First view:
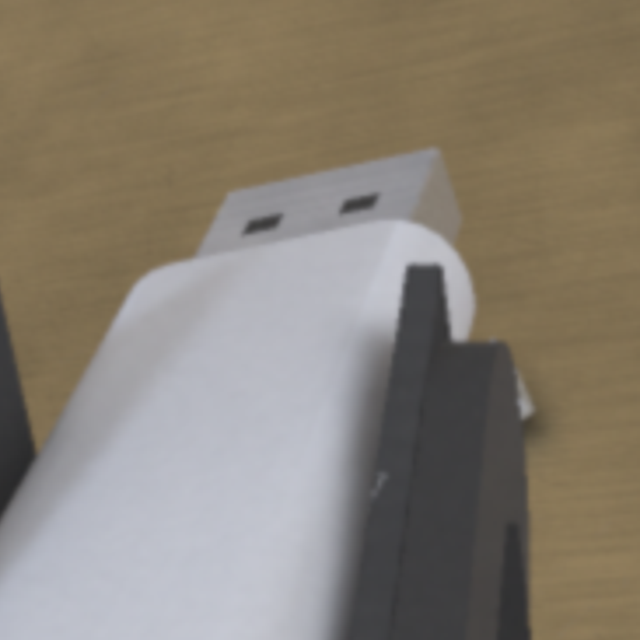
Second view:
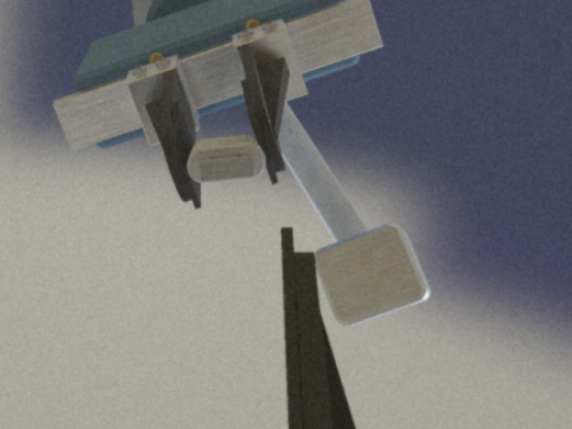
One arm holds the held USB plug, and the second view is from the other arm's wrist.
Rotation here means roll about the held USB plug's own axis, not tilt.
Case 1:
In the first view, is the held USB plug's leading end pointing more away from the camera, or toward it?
Away

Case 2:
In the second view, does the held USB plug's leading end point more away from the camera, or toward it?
Toward

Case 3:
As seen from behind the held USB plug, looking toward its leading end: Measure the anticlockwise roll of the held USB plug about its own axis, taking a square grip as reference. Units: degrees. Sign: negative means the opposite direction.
13

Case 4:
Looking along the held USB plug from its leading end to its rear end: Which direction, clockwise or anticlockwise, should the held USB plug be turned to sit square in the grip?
Anticlockwise

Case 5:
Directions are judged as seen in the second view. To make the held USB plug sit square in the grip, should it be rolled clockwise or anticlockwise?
Anticlockwise
